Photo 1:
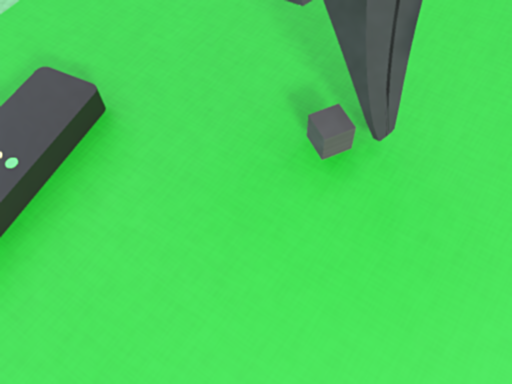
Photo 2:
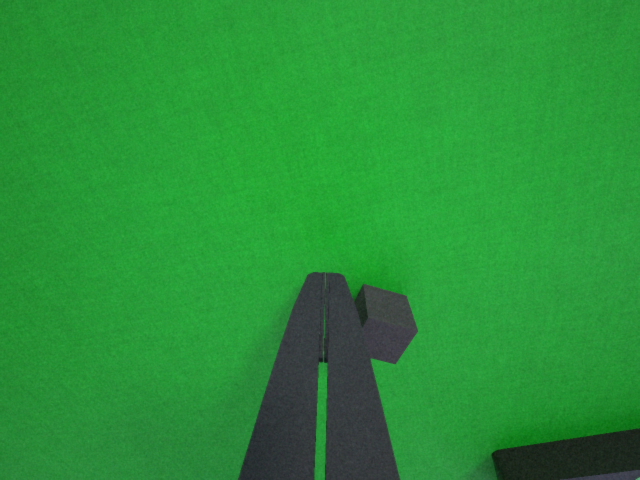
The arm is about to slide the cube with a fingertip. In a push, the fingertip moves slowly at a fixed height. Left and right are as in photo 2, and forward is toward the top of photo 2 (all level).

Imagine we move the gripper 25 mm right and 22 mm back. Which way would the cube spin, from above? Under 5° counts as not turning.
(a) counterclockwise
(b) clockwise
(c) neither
b
